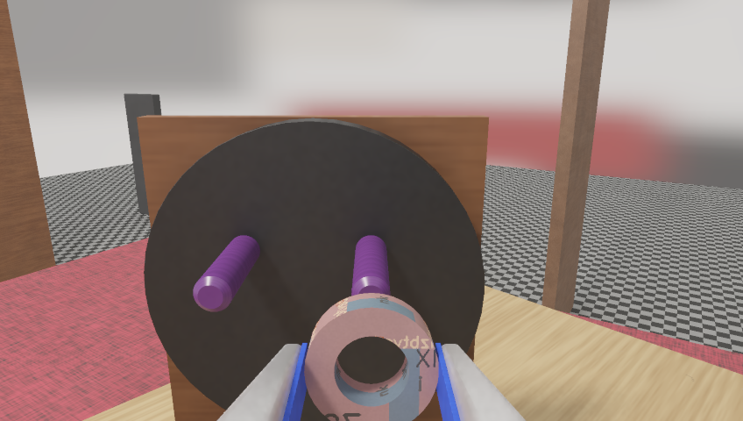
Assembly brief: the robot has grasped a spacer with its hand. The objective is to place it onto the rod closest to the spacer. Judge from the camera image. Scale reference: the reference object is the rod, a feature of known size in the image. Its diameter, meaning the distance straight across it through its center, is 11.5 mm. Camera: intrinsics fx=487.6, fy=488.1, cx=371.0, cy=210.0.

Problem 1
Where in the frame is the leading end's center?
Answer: [371, 351]
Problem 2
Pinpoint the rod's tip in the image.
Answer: [370, 297]
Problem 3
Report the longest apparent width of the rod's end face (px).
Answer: 26 px
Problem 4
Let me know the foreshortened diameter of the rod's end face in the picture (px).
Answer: 23 px
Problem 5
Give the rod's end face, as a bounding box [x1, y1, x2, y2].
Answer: [358, 285, 383, 308]
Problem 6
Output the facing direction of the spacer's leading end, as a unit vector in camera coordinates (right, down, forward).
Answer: [-0.01, -0.16, 0.99]
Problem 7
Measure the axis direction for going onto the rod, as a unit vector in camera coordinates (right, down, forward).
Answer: [0.00, -0.27, 0.96]
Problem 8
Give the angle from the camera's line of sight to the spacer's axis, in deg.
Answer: 25 degrees
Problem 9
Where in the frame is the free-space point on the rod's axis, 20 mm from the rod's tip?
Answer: [370, 331]
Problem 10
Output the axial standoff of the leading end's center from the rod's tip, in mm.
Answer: 10 mm
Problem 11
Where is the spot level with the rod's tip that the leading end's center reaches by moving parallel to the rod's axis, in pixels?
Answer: [371, 334]
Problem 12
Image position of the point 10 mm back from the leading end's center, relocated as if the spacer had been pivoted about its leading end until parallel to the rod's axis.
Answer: [371, 373]
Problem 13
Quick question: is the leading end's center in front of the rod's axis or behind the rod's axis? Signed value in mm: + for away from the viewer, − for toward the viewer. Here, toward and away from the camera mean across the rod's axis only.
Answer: +12
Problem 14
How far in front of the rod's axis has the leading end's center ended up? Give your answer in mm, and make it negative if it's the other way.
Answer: -12
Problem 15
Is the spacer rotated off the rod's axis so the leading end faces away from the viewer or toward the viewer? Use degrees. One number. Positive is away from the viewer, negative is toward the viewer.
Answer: +6
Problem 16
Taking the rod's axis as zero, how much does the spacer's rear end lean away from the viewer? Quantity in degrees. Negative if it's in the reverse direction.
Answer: -6
